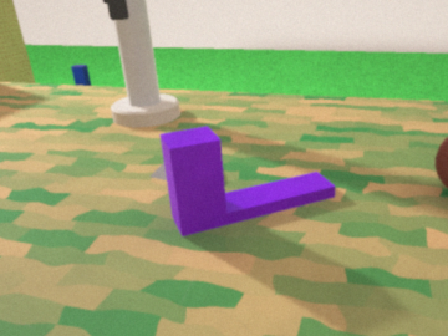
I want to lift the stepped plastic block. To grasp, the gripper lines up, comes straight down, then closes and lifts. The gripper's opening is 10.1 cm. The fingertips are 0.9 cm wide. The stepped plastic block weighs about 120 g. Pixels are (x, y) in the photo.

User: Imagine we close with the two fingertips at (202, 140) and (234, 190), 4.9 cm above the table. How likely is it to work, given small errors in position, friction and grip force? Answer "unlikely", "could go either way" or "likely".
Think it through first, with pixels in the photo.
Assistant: Way in: clear.
The fingers overlap it by 2.5 cm from their tips.
Width at the pads: 3.3 cm
Once gripped, the pads press on it head-on.
Weight: about 120 g
Center of mass: (219, 185), 0.2 cm horizontally from the middle of where it's gripped
The pads can hold that.
Answer: likely
